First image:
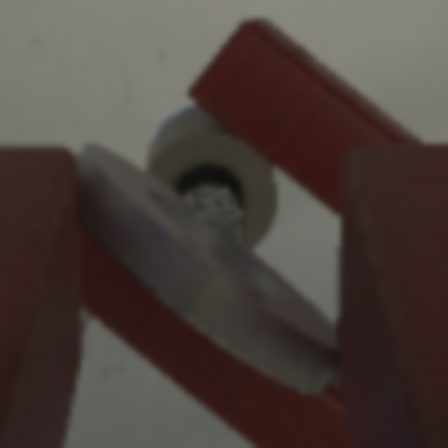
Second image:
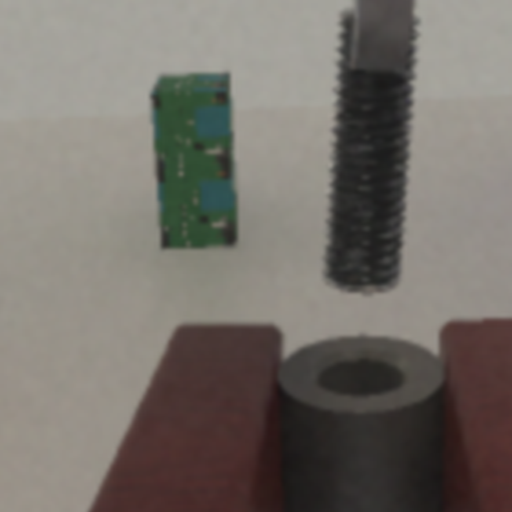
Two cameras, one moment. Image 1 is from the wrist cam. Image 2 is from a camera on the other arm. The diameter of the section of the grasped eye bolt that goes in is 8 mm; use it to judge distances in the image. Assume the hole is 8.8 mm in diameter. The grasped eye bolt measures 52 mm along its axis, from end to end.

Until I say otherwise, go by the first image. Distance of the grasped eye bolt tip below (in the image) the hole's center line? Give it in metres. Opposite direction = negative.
0.0000
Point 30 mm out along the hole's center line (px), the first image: (208, 264)
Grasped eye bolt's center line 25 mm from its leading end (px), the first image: (205, 249)
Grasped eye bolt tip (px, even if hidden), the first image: (208, 219)
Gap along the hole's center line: 0.0101 m
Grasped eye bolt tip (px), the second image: (360, 281)
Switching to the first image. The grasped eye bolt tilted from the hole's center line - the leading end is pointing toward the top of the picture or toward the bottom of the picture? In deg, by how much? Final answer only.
Down, 7°
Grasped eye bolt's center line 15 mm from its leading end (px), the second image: (371, 132)
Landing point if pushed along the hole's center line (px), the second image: (361, 371)
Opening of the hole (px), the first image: (208, 199)
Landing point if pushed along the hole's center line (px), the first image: (208, 199)
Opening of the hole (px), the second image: (361, 371)
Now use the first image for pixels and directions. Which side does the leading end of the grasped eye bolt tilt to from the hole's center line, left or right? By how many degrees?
Right, 1°
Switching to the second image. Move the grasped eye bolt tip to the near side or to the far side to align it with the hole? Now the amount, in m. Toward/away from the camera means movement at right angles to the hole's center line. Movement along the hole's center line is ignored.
0.0000 m
